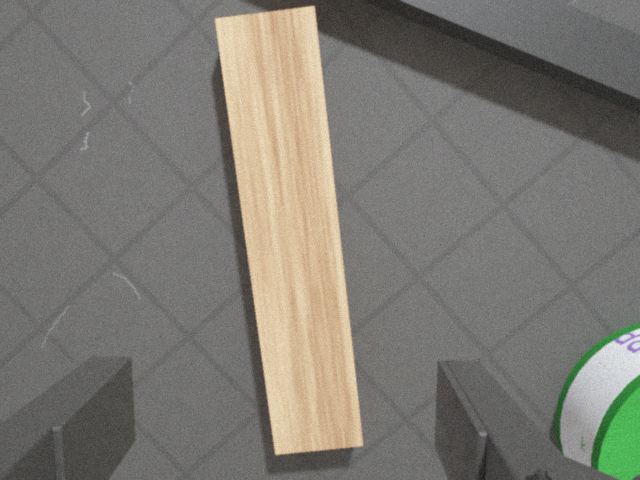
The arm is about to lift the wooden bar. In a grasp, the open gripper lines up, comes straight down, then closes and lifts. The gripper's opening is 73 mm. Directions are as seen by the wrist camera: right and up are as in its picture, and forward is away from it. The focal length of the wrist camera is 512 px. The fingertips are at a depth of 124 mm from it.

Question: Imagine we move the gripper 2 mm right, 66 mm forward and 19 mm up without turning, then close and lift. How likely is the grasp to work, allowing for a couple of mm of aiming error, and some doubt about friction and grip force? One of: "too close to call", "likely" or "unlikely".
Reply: unlikely
